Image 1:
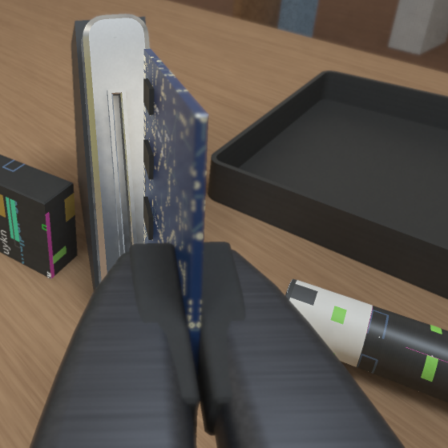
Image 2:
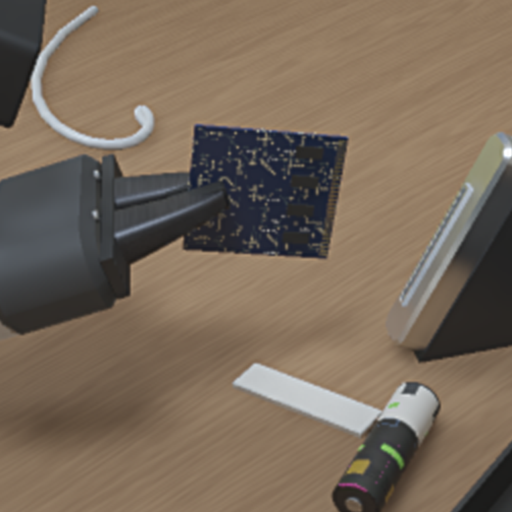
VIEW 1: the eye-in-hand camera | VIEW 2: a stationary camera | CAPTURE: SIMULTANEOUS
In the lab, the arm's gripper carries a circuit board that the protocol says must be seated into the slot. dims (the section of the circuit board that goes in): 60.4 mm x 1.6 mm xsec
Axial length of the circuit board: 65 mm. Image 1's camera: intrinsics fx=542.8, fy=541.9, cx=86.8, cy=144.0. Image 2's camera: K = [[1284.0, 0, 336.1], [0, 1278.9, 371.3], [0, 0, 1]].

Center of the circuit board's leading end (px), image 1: (146, 169)
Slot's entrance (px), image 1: (123, 182)
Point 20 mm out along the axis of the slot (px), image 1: (132, 185)
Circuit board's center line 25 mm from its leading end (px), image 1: (159, 210)
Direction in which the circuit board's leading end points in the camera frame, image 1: [0.00, -0.29, 0.96]
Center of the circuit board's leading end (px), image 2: (337, 199)
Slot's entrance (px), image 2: (432, 244)
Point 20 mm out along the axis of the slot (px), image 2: (394, 232)
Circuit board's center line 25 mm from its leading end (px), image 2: (280, 195)
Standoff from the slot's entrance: 52.1 mm
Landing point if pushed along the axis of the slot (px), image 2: (438, 233)
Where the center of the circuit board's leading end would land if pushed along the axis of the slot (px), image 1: (120, 164)
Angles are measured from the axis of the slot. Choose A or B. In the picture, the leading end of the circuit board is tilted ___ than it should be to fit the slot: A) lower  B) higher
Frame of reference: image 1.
B
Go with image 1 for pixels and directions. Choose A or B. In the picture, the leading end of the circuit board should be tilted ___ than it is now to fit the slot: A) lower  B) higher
A
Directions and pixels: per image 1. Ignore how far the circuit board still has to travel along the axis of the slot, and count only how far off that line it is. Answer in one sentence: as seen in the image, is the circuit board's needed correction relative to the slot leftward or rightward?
Its needed correction is rightward.
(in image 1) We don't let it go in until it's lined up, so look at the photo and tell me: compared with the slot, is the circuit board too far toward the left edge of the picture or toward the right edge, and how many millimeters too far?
Toward the left edge, 0.9 mm
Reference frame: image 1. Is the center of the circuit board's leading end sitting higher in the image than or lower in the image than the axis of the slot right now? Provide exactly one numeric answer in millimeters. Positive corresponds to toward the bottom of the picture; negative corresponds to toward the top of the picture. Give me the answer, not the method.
-6.0
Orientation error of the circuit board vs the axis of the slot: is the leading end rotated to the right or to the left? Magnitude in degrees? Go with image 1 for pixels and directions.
4 deg right
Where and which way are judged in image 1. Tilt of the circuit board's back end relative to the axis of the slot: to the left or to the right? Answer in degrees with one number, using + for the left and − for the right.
4
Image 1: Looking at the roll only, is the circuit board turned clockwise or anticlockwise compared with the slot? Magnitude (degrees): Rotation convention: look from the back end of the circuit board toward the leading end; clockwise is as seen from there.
2 deg clockwise
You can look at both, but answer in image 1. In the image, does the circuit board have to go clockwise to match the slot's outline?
No.
